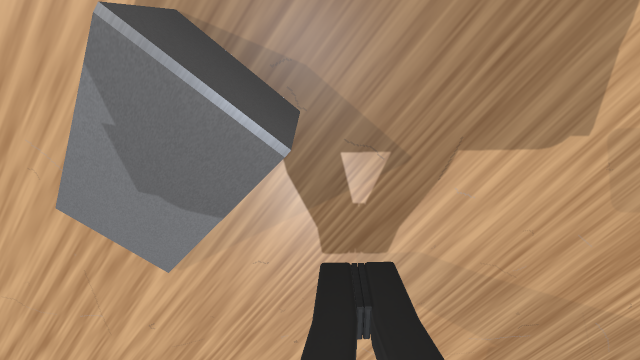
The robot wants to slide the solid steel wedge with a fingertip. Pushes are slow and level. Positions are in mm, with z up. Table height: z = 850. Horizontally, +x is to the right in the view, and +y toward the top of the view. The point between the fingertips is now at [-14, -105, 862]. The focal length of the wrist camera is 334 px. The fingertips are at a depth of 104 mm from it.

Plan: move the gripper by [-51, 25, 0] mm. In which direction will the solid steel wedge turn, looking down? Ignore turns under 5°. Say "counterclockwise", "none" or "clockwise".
clockwise

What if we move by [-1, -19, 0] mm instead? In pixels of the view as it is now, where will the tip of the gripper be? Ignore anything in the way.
[349, 321]
